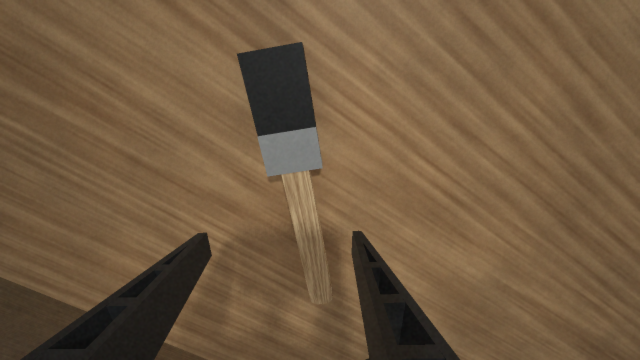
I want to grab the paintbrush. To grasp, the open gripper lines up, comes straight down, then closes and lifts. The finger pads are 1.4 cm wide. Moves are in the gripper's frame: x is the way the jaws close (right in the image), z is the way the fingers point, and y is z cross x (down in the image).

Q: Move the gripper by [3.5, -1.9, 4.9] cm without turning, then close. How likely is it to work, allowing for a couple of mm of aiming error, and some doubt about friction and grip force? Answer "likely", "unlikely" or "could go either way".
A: unlikely

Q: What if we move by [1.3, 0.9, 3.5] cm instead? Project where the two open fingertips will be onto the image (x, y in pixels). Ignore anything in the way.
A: [253, 222] and [364, 221]

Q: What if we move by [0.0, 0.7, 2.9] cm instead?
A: [231, 225] and [345, 223]
